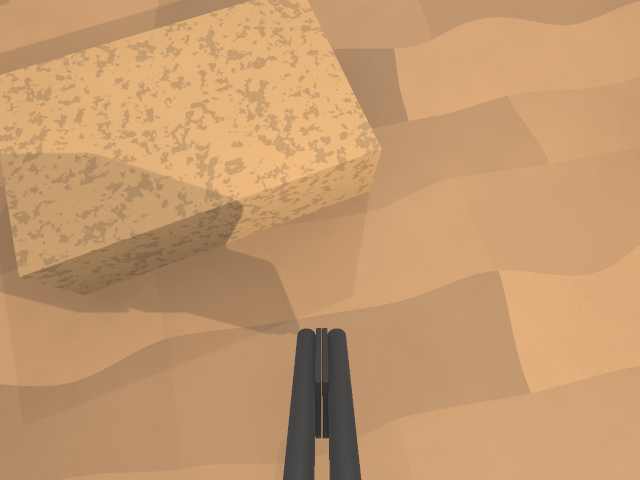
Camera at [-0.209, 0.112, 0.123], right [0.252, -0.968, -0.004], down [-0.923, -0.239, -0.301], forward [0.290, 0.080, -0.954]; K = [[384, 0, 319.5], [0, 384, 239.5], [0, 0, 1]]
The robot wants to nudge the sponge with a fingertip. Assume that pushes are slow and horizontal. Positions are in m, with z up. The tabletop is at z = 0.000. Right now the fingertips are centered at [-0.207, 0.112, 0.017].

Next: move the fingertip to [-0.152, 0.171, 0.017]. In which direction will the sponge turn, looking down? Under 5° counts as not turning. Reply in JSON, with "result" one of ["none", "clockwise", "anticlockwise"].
{"result": "none"}

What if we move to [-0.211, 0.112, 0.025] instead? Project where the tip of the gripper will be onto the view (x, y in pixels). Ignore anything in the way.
[317, 369]

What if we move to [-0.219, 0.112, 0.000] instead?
[311, 395]

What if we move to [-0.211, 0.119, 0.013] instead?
[295, 361]

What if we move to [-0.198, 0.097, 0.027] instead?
[391, 332]

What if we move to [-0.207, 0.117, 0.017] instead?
[306, 346]

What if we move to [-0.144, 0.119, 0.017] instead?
[351, 145]
